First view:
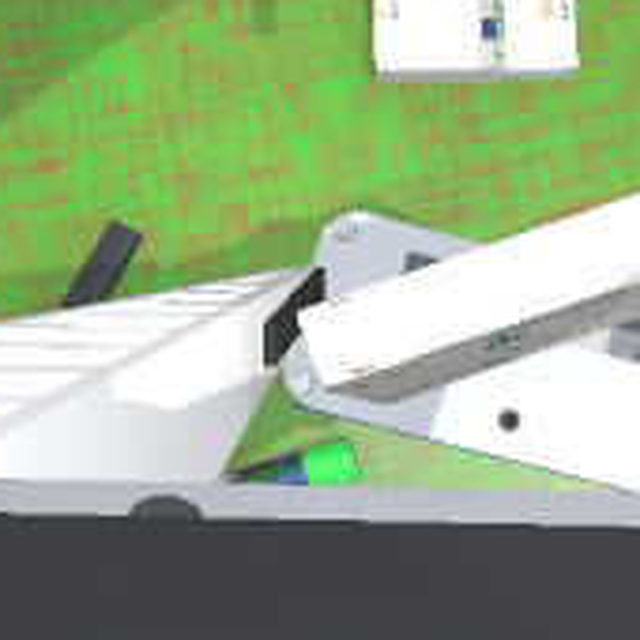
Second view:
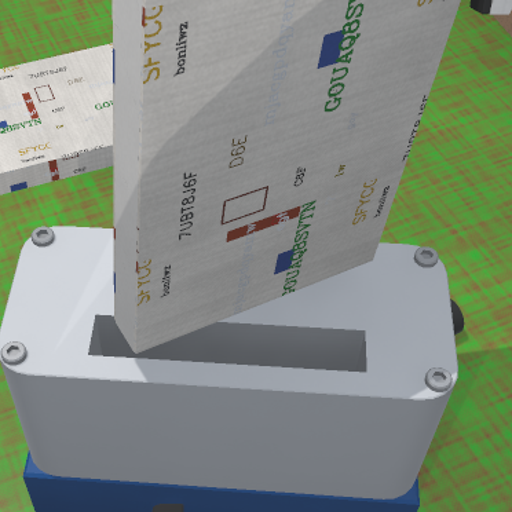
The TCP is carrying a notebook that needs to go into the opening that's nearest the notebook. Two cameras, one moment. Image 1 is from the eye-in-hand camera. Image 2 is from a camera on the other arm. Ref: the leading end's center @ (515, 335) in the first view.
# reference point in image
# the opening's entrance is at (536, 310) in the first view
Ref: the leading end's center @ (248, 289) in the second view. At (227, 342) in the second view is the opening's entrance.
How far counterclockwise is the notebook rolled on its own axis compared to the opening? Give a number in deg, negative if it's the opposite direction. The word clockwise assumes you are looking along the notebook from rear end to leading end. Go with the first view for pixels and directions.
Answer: 34
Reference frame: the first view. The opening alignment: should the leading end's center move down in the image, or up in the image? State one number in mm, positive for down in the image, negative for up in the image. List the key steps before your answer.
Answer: Leading end at (515, 335), opening at (536, 310)
Gap along the axis ≈ 11.1 mm
Pushed straight in, it lands at (510, 339)
Its miss has a component of 29.0 px down in the image
Scale that way ≈ 3.93 px/mm
Offset = 29.0 / 3.93 = 7.4 mm
=> -7.4
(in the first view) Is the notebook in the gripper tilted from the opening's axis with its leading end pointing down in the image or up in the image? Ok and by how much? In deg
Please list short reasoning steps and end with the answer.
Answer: Leading end at (515, 335)
50 mm back along its center line: (523, 311)
If it were straight, that would be at (544, 309)
The difference has a component of 1.7 px down in the image
At about 5.15 px/mm, that's 1.7 / 5.15 = 0.3 mm
Its rear end leans asin(0.3 / 50) = 0° that way
=> 0 degrees
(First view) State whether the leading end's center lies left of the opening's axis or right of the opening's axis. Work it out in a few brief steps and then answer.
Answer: Leading end at (515, 335), opening at (536, 310)
Gap along the axis ≈ 11.1 mm
Pushed straight in, it lands at (510, 339)
Its miss has a component of 25.4 px left
Scale that way ≈ 3.92 px/mm
Offset = 25.4 / 3.92 = 6.5 mm
=> left
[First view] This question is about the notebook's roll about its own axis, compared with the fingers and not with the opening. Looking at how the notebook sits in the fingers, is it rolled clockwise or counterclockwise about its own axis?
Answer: counterclockwise
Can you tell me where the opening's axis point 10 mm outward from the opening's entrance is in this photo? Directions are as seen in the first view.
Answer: (541, 305)
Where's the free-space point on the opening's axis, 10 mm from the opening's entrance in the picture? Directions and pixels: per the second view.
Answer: (228, 318)
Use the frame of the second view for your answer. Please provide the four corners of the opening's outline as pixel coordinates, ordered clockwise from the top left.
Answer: (95, 314), (365, 330), (367, 372), (87, 355)
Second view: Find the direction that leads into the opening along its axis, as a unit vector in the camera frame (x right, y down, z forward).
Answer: [0.01, 0.60, 0.80]
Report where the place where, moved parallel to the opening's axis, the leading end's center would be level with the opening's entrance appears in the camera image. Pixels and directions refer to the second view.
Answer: (246, 316)
